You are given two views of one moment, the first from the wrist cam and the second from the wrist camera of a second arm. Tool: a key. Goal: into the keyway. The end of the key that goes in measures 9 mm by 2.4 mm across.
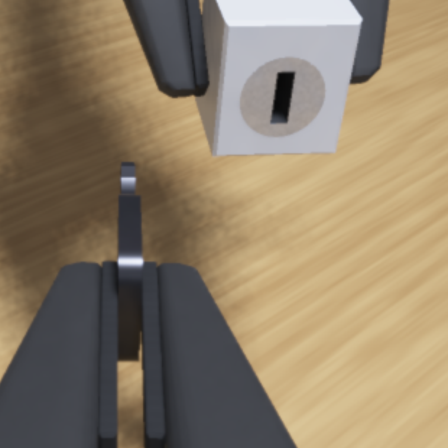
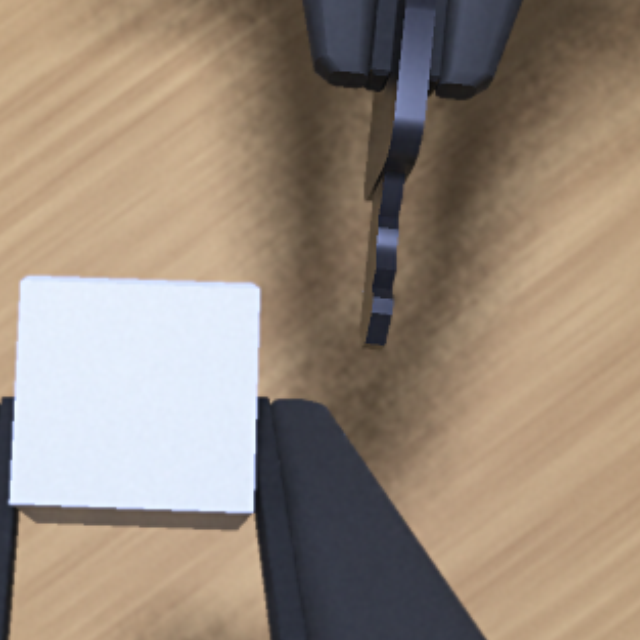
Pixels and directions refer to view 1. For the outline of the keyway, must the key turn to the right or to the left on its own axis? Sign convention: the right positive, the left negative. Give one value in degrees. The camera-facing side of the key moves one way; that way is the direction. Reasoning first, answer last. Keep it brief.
Across its tip, its midline runs from x=120, y=173 to x=133, y=173
Matched to the keyway, that would run from x=120, y=173 to x=133, y=173
So it's rolled about 0°
Final answer: 0
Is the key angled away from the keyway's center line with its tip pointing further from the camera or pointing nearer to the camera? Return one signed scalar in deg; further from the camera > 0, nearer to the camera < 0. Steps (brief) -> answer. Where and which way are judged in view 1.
Tip at x=127, y=173
30 mm back along its center line: x=128, y=277
If it were straight, that would be at x=144, y=277
The difference has a component of 4.4 px nearer to the camera
At about 5.1 px/mm, that's 4.4 / 5.1 = 0.9 mm
Its tail end leans asin(0.9 / 30) = 2° that way, so its tip points further from the camera
Final answer: 2
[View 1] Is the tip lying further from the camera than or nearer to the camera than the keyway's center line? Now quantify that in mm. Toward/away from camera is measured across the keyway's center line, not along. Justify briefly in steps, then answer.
View 1: tip at x=127, y=173, keyway at x=282, y=98
View 2: tip at x=373, y=347, keyway at x=144, y=312
Let g be the gap along the axis, d the offset away from view 1's camera, and s the offset to the right in view 1
s ≈ -29.7 mm
In view 1 it looks -0.6 mm out along the axis: 0.51 g + 0.84 d + 0.16 s = -0.6
In view 2 it looks -3.0 mm out along the axis: 0.97 g - 0.23 d + 0.07 s = -3.0
Solving: g = 0.2 mm, d = 4.8 mm
Final answer: 4.8 mm further
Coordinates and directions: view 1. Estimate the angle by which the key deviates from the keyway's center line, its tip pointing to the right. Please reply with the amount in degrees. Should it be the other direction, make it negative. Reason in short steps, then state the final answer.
Tip at x=127, y=173
30 mm back along its center line: x=128, y=277
If it were straight, that would be at x=144, y=277
The difference has a component of 14.3 px to the left
At about 6.43 px/mm, that's 14.3 / 6.43 = 2.2 mm
Its tail end leans asin(2.2 / 30) = 4° that way, so its tip points to the right
Final answer: 4
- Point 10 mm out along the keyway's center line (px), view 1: x=295, y=127
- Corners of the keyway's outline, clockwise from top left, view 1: x=277, y=71, x=295, y=71, x=287, y=123, x=269, y=123
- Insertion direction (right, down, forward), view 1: [-0.10, -0.67, 0.74]
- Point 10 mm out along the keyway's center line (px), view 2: x=148, y=220
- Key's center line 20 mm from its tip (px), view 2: x=389, y=182
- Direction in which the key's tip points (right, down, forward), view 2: [-0.12, 0.99, -0.11]
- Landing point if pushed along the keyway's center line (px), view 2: x=373, y=349
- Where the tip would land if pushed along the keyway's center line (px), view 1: x=127, y=172
